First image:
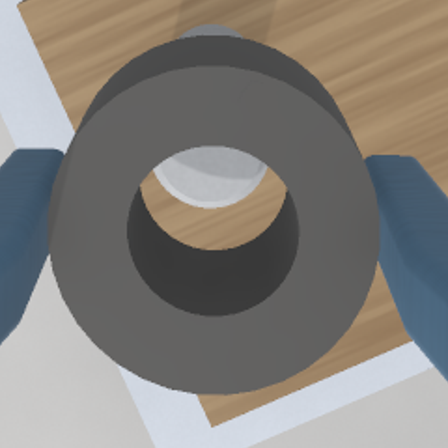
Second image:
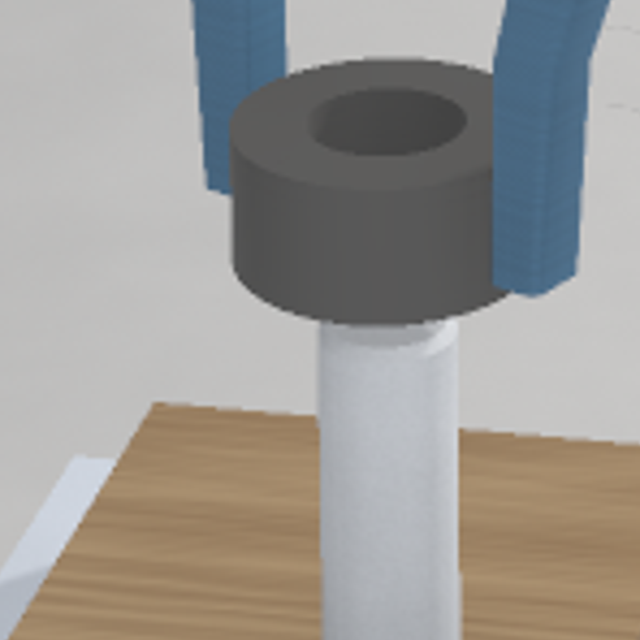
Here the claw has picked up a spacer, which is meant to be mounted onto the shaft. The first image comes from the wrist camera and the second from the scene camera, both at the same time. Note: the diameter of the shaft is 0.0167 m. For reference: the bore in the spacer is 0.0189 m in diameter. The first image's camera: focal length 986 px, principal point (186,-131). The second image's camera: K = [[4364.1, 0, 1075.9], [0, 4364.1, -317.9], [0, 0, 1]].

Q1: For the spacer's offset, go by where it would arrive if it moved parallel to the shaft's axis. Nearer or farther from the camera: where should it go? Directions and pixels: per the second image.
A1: nearer

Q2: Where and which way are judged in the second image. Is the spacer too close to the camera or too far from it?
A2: Too far

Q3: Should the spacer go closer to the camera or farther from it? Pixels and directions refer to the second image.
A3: Closer
